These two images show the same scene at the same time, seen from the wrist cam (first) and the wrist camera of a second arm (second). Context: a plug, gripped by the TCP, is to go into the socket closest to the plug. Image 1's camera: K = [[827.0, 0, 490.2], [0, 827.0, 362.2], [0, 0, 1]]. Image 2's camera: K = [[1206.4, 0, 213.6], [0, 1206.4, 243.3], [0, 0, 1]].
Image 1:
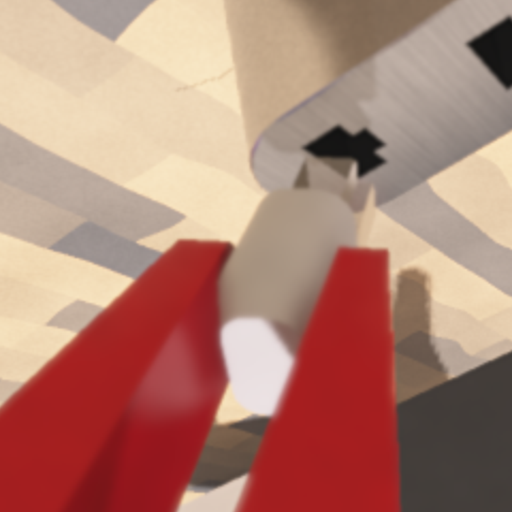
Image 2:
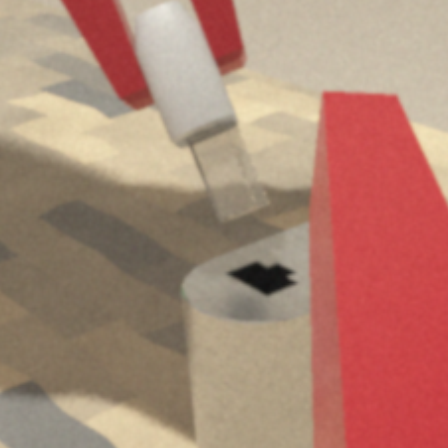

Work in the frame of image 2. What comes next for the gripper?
Swing the plug's back end 18° right and 26° to the near side, pivoting on its tip. Turn it 34° counterclockwise, as seen from its back end. Move the plug 3 mm right and 4 mm to the near side. Then guide it straight in.
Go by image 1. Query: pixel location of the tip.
(334, 196)
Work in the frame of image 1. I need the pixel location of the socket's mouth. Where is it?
(345, 154)
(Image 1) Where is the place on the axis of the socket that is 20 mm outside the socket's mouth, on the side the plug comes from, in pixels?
(370, 269)
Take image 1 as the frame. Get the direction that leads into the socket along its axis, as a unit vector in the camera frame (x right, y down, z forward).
[-0.24, -0.89, 0.39]
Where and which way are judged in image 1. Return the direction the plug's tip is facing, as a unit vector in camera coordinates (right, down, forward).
[0.04, -0.63, 0.77]
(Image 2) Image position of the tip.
(239, 215)
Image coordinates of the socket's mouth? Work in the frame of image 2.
(261, 278)
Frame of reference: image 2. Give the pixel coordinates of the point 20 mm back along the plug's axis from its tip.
(196, 107)
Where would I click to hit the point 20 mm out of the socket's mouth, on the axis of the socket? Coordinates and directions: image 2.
(254, 170)
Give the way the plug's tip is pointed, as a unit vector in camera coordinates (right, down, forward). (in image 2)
[0.37, 0.93, -0.03]
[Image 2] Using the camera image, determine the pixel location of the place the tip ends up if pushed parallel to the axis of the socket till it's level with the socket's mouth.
(243, 268)
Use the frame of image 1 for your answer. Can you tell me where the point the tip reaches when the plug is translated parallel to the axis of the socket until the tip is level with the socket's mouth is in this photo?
(322, 138)
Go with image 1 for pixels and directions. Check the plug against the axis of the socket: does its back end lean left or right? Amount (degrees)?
left, 16°
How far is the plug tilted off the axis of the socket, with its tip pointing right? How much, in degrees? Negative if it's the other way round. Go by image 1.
+16
